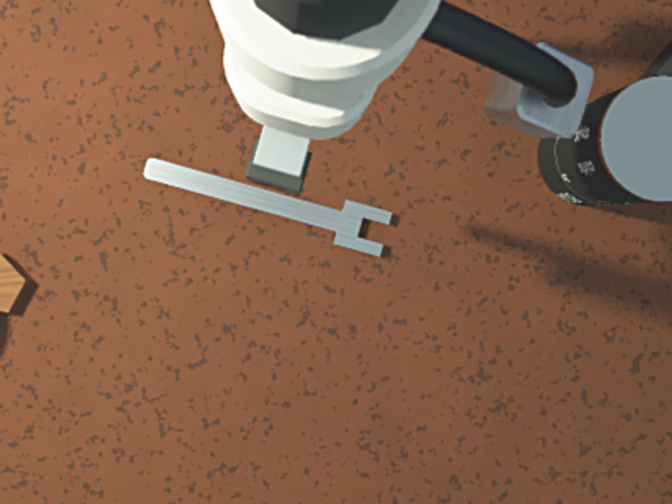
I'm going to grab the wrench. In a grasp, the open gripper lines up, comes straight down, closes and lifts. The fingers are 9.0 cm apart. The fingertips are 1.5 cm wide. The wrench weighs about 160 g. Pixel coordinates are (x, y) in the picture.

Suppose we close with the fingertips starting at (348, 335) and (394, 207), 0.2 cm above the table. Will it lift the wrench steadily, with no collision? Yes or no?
Yes
